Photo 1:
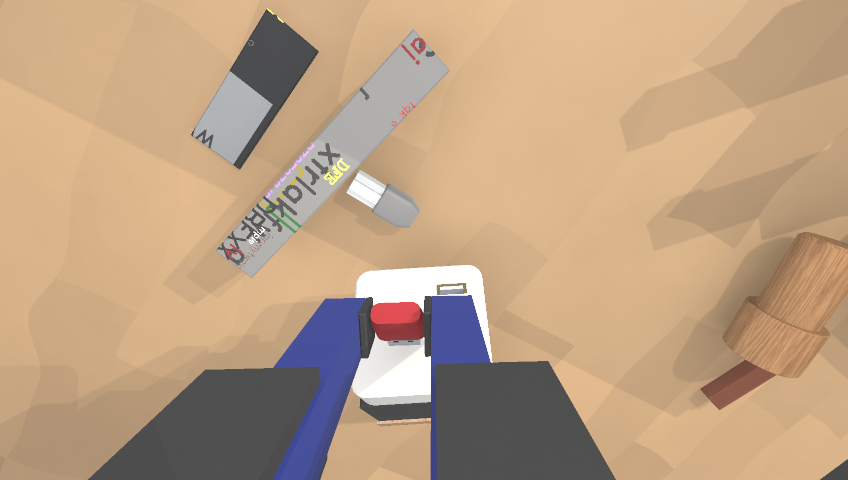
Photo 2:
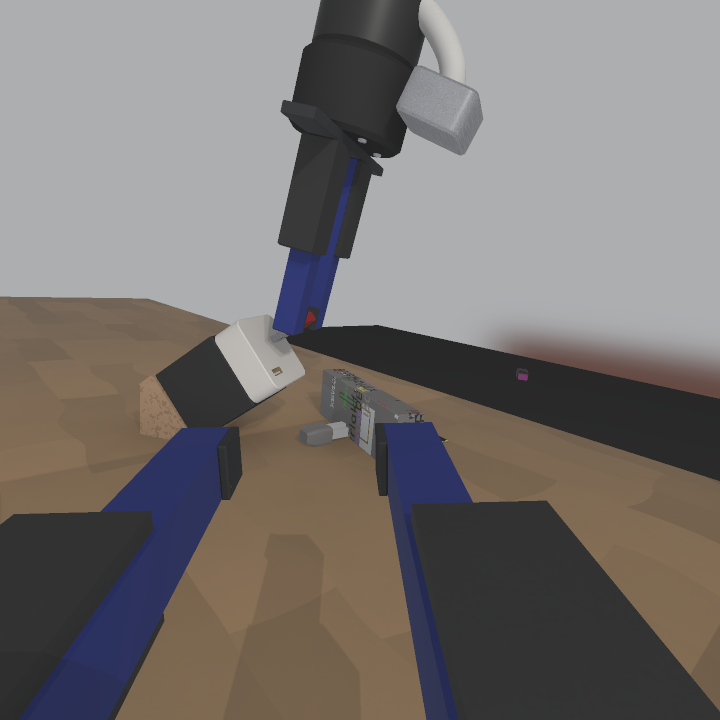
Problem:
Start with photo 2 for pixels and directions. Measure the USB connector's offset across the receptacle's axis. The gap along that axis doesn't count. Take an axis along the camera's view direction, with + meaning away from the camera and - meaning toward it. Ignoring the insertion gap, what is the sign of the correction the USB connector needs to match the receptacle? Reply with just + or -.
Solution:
-

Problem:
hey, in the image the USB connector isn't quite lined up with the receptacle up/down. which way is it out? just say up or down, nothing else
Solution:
up

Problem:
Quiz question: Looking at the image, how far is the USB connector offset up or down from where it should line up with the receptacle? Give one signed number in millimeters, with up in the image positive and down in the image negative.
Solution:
+18.4 mm
